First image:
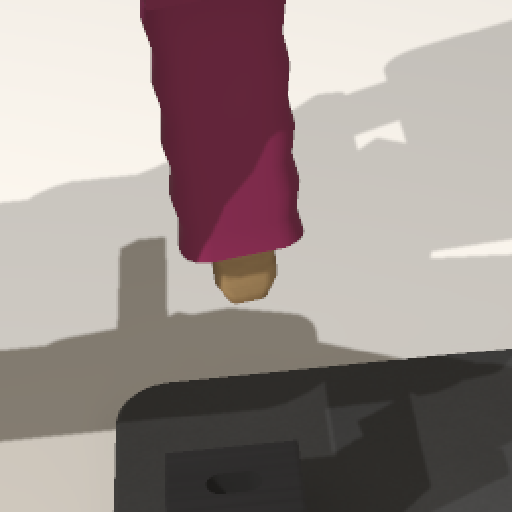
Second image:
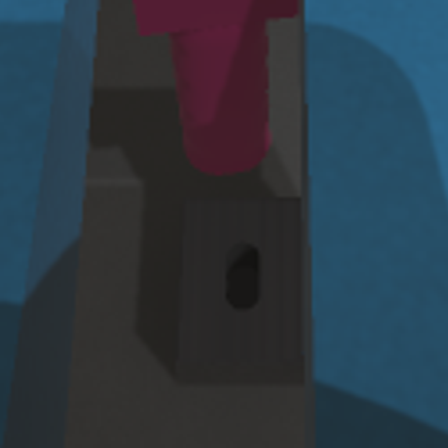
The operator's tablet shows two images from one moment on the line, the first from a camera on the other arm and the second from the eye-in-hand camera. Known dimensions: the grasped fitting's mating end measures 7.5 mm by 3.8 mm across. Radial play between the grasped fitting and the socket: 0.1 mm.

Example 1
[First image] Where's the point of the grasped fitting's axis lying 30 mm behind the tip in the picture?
(217, 53)

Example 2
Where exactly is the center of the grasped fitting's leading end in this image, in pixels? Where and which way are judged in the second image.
(225, 135)

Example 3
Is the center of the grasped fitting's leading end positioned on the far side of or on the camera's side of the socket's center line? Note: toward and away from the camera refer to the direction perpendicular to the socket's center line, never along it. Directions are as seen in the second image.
Far side

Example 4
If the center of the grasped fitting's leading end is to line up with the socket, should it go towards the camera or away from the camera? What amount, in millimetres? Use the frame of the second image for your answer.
Towards, 4.4 mm

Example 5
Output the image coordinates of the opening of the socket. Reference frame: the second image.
(243, 276)

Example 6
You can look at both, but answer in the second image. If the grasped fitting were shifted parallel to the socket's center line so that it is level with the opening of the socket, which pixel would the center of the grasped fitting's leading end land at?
(231, 238)

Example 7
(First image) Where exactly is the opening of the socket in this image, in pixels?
(234, 482)

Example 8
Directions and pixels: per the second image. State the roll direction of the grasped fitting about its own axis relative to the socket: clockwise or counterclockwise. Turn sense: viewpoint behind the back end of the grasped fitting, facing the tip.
Counterclockwise

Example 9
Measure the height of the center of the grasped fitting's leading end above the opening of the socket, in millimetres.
29.3 mm

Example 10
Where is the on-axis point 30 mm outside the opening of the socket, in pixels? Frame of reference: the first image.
(212, 302)

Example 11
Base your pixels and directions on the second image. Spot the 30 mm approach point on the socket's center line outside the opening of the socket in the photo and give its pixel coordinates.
(238, 173)

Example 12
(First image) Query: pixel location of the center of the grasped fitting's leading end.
(248, 295)

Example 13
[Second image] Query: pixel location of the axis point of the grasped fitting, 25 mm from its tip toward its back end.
(216, 23)

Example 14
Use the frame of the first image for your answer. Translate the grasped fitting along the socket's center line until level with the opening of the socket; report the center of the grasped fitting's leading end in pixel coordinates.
(264, 472)

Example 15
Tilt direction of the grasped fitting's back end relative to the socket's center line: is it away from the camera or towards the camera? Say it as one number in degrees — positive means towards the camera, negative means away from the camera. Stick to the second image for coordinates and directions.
1
